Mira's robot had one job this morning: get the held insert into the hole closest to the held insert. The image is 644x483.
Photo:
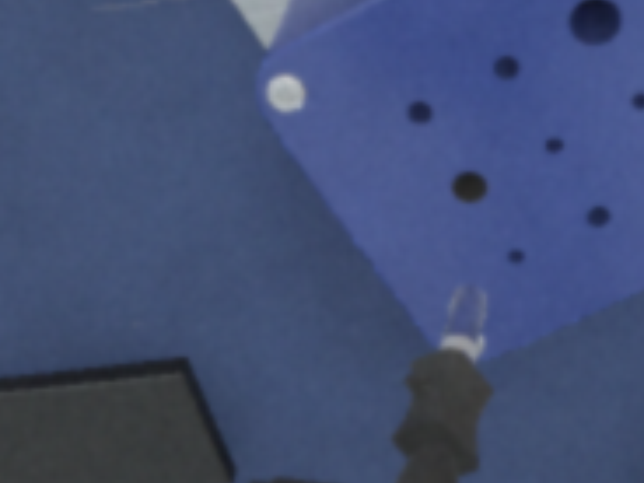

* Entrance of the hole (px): (469, 187)
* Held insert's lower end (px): (470, 297)
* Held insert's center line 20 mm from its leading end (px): (445, 410)
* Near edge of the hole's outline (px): (469, 172)
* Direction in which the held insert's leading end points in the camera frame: [0.15, -0.49, 0.86]
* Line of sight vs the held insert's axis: 42 degrees
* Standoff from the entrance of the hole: 0.022 m
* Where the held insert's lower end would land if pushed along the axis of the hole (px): (471, 209)
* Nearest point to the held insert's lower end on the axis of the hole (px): (468, 273)
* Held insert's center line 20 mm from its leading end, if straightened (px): (468, 399)

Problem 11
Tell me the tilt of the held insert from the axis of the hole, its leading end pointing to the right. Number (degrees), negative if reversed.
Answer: +8

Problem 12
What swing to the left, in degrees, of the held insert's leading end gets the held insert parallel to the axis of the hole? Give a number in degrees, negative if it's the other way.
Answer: +8

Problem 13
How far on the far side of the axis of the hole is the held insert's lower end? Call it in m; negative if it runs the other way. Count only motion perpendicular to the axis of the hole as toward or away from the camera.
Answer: +0.004

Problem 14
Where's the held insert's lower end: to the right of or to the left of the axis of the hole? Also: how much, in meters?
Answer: 0.000 m

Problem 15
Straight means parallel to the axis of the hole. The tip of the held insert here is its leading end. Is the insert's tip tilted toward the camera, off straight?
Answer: Yes.

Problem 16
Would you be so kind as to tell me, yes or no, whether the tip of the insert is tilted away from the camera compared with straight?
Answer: No
